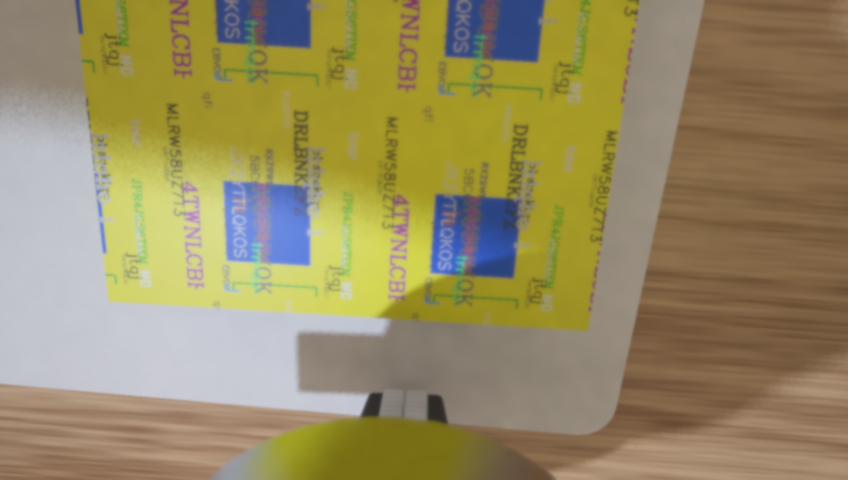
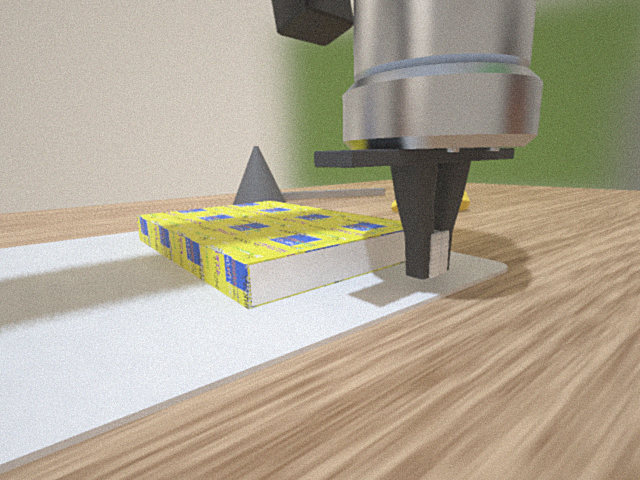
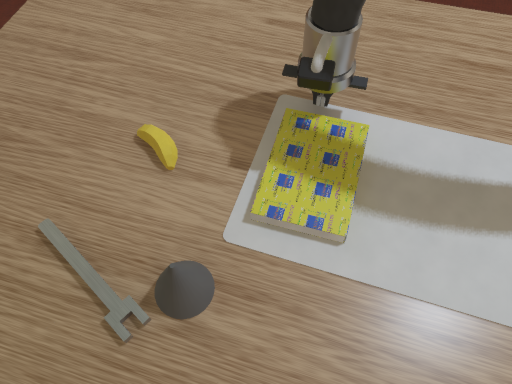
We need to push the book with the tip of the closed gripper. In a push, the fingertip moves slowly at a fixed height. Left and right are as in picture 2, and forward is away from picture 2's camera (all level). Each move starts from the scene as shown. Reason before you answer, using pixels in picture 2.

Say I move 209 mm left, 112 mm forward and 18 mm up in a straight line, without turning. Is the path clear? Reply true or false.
Path of the gripper's tip: (427, 272) to (121, 212)
Height above the table: 8 mm to 26 mm
After 31 mm, a finger hits the book at (366, 237).
Answer: false

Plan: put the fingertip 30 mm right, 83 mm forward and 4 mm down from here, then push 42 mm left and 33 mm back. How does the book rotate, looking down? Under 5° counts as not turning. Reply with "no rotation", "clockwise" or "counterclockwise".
Center of mass: (264, 233)
Path: (436, 240) to (386, 253)
Looking along the push, its line passes 86 mm left of the center of mass.
Pushing on the left turns it clockwise.
Answer: clockwise

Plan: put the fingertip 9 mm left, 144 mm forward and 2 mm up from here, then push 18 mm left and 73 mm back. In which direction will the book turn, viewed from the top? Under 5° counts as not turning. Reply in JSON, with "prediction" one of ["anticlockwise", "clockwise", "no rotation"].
Center of mass: (264, 233)
Path: (370, 219) to (359, 238)
Looking along the push, its line passes 71 mm left of the center of mass.
Pushing on the left turns it clockwise.
Answer: {"prediction": "clockwise"}

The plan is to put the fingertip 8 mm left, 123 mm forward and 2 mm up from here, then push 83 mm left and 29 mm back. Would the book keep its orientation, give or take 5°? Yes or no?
Center of mass: (264, 233)
Path: (375, 224) to (269, 233)
The line of the push goes through the center of mass.
That leaves almost no lever to turn it.
Answer: Yes

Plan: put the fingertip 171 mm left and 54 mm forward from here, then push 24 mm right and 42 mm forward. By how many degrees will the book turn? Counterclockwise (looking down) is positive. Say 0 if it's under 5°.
Center of mass: (264, 233)
Path: (137, 252) to (195, 237)
Looking along the push, its line passes 48 mm left of the center of mass.
Pushing on the left turns it clockwise.
Answer: -17

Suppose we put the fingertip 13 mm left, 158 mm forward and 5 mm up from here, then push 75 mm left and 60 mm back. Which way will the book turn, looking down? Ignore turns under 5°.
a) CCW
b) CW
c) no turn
Center of mass: (264, 233)
Path: (364, 213) to (275, 228)
Looking along the push, its line passes 1 mm left of the center of mass.
That leaves almost no lever to turn it.
Answer: c

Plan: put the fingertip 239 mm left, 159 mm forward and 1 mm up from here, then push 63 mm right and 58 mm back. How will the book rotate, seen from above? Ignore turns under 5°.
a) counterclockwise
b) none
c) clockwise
Center of mass: (264, 233)
Path: (118, 223) to (160, 234)
Looking along the push, its line passes 48 mm right of the center of mass.
Pushing on the right turns it counterclockwise.
Answer: a

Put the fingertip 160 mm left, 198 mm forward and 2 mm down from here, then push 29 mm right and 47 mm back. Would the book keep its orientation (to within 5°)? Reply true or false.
Center of mass: (264, 233)
Path: (216, 217) to (234, 225)
Looking along the push, its line passes 1 mm left of the center of mass.
That leaves almost no lever to turn it.
Answer: true
